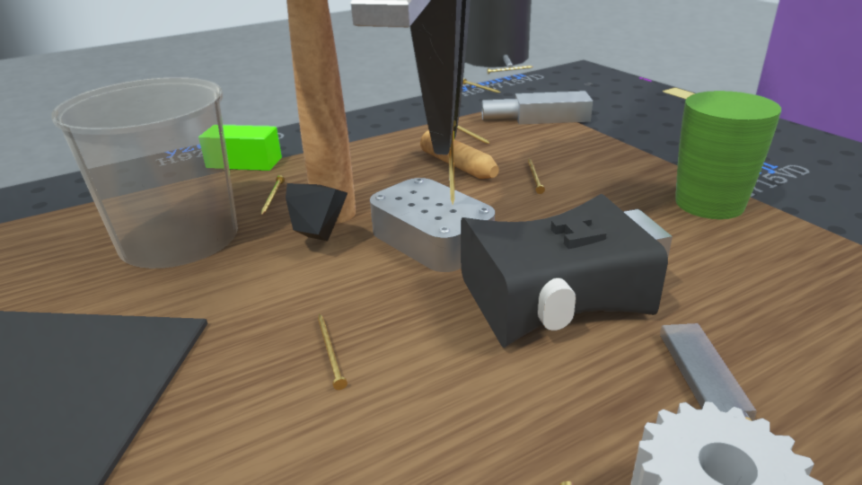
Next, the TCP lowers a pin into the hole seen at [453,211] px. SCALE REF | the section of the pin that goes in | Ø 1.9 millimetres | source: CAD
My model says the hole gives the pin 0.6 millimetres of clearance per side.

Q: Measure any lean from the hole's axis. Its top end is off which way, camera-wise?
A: Toward the camera.
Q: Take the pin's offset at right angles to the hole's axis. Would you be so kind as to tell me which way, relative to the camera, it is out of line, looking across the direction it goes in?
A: Away from the camera
